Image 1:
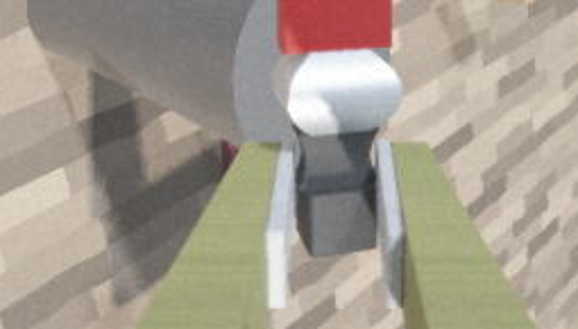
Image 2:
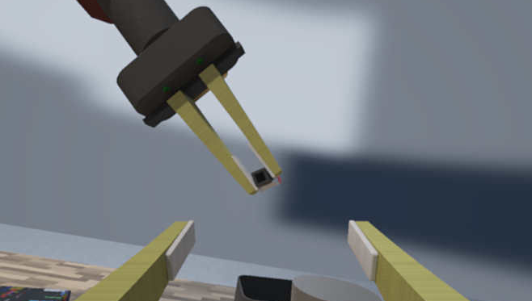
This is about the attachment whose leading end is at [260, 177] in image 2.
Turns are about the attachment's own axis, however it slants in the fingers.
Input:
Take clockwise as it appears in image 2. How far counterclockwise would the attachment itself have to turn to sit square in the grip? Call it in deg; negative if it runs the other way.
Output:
15

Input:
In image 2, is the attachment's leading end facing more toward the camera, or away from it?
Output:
toward
